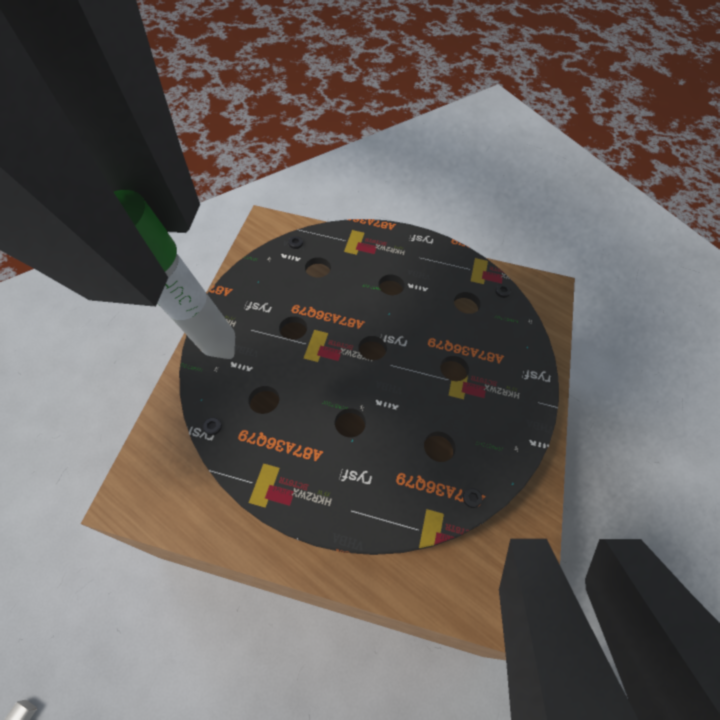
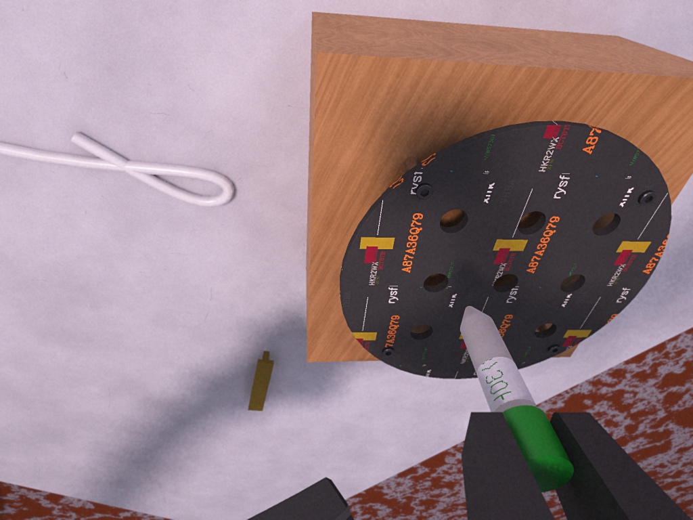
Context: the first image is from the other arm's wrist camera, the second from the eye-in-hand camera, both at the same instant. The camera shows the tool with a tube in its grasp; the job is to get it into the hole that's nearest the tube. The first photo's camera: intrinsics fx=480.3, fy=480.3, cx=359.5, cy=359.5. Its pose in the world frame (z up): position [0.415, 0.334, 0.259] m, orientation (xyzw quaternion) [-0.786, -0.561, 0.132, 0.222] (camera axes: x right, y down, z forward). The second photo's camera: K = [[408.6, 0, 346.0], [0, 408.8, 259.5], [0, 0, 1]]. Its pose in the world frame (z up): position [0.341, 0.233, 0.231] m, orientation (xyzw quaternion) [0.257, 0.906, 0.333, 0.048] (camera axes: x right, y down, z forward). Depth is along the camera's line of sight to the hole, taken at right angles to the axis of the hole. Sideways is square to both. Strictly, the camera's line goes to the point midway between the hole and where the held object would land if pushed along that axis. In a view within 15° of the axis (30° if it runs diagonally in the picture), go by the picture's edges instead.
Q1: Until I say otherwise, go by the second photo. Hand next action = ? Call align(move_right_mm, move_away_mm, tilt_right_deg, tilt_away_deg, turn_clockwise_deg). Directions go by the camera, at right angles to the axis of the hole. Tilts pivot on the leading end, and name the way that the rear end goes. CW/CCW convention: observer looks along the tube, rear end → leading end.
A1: align(7.6, 4.5, -1, 11, 0)

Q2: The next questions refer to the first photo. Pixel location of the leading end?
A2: (229, 355)

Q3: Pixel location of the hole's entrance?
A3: (263, 399)

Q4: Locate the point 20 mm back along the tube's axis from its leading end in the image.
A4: (195, 313)

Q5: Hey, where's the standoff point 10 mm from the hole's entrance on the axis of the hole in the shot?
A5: (259, 386)

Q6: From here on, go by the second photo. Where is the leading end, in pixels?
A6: (469, 309)

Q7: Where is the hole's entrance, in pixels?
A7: (453, 221)

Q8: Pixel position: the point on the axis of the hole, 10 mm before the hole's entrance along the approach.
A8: (461, 237)

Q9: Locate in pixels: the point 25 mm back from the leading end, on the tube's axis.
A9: (497, 372)

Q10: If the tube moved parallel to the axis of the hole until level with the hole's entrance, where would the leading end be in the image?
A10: (430, 221)

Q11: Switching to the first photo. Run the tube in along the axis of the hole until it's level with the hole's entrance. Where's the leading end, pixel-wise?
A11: (255, 422)
